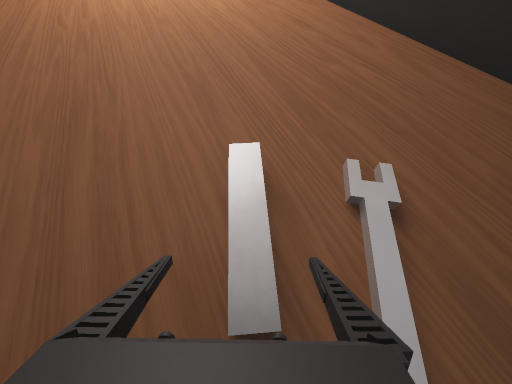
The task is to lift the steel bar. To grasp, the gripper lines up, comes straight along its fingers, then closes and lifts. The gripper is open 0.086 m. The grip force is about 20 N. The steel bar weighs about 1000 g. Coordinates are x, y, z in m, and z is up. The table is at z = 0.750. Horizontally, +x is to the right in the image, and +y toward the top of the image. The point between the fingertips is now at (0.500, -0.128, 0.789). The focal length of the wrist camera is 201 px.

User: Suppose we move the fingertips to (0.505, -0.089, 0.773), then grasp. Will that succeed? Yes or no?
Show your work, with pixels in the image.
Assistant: Open fingertips: (197, 215) and (304, 216)
Their height above the table: 0.023 m
Way in: clear.
The fingers overlap it by 0.009 m from their tips.
Width at the pads: 0.031 m
Once gripped, the pads press on it about 5° from head-on.
Weight: about 1000 g
Center of mass: (248, 219)
The pads can hold that.
Answer: Yes
